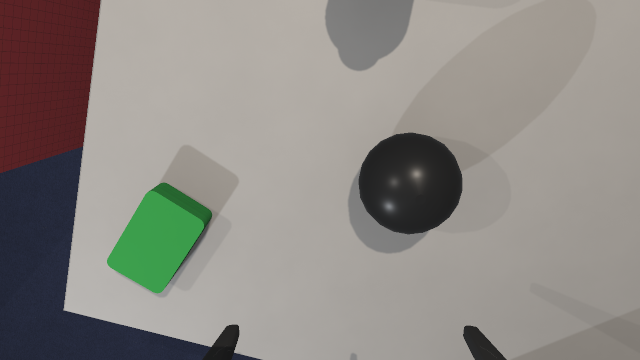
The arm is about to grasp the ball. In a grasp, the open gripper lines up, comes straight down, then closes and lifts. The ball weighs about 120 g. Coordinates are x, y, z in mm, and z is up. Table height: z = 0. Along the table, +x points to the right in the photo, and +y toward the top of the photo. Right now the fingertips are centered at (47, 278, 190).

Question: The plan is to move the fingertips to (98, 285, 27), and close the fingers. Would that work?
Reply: Yes
